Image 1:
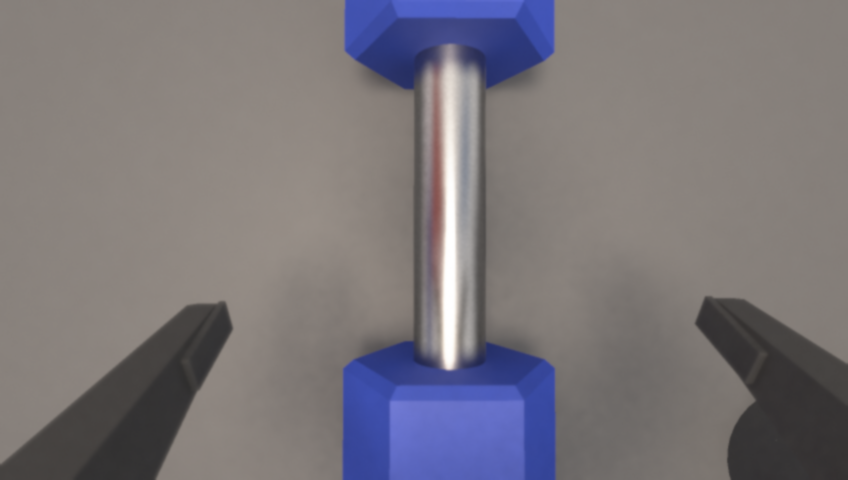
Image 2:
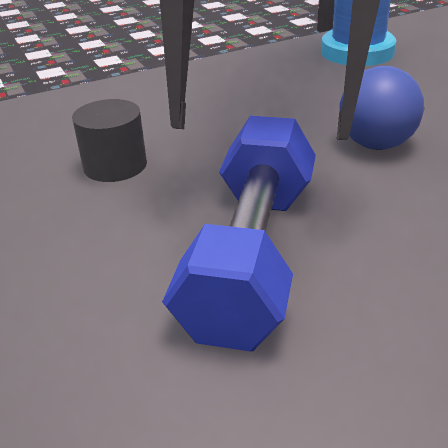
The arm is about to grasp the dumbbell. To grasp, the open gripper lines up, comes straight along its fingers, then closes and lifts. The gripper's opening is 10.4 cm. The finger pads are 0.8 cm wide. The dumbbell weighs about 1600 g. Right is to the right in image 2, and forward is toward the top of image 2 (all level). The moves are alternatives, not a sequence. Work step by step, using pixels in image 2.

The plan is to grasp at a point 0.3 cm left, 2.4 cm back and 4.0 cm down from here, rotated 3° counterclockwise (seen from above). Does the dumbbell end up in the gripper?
Open fingertips: [180, 198] and [333, 208]
Their height above the table: 4.0 cm
Way in: clear.
The fingers overlap it by 0.5 cm from their tips.
They meet a corner or a slope.
That's too steep for friction to hold.
Answer: No

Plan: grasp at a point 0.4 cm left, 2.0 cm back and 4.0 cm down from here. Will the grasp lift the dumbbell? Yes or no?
Open fingertips: [180, 194] and [331, 207]
Their height above the table: 4.0 cm
Way in: clear.
The fingers overlap it by 0.6 cm from their tips.
They meet a corner or a slope.
That's too steep for friction to hold.
Answer: No

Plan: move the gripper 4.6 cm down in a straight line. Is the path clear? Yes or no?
Path of the gripper's tip: [257, 134] to [257, 191]
Height above the table: 8.0 cm to 3.3 cm
Nothing is in the way.
Answer: Yes

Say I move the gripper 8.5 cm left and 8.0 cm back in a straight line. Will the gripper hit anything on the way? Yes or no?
Path of the gripper's tip: [257, 134] to [112, 206]
Height above the table: 8.0 cm to 8.0 cm
Nothing is in the way.
Answer: No
